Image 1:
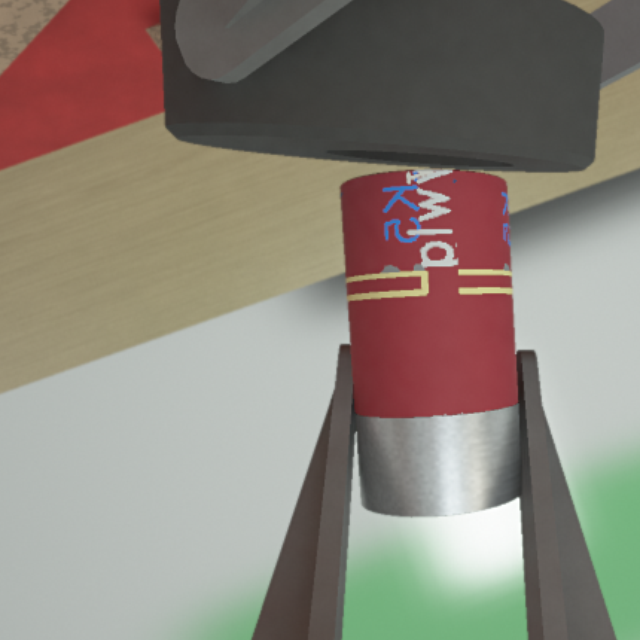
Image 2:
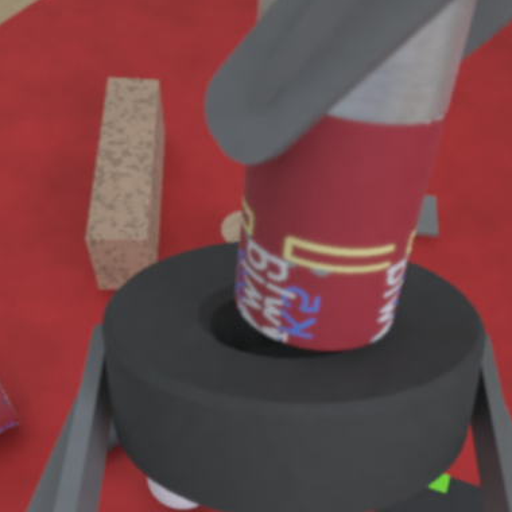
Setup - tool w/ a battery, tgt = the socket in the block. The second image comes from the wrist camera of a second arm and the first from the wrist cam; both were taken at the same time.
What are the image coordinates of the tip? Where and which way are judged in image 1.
(424, 184)

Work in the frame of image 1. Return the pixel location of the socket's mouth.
(421, 159)

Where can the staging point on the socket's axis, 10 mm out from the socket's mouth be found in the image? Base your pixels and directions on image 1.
(419, 221)

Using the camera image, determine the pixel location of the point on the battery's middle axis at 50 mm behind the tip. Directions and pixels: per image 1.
(443, 497)

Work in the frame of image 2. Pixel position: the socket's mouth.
(289, 313)

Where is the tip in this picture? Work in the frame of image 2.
(315, 301)

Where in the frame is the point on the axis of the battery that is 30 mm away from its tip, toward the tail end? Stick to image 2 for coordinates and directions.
(345, 123)

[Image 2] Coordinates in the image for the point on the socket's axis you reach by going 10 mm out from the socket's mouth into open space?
(290, 258)

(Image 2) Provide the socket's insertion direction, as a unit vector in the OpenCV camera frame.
[-0.08, 0.87, 0.49]

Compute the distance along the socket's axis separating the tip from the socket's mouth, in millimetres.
4.1 mm

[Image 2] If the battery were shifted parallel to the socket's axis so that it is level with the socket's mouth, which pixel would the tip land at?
(314, 323)

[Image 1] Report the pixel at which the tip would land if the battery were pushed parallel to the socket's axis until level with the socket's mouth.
(425, 157)

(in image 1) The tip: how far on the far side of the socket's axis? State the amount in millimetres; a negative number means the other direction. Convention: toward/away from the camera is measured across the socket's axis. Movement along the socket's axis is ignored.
-5.3

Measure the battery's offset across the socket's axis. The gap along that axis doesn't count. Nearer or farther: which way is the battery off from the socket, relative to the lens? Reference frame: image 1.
Nearer

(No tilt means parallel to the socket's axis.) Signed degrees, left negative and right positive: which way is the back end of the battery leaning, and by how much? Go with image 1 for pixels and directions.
+5°

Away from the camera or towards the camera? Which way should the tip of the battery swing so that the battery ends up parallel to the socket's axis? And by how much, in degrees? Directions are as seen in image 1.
towards, 9 degrees

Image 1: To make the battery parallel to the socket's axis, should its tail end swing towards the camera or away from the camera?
away
